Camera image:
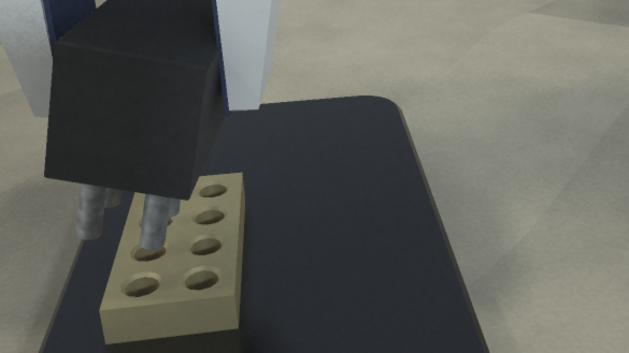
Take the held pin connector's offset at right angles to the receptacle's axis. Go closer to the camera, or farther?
Farther.
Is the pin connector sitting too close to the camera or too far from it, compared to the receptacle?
Too close
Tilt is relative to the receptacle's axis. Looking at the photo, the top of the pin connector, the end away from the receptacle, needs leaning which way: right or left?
left
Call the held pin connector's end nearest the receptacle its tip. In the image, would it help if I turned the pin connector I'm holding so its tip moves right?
Yes
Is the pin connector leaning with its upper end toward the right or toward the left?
Its upper end is leaning toward the right.
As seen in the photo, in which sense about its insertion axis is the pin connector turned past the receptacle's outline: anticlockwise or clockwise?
clockwise
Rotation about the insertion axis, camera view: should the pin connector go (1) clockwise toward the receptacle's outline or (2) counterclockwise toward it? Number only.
2
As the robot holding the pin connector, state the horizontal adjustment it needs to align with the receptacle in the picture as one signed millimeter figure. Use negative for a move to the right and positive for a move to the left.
-4 mm
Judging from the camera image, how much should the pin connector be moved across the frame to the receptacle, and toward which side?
4 mm toward the right
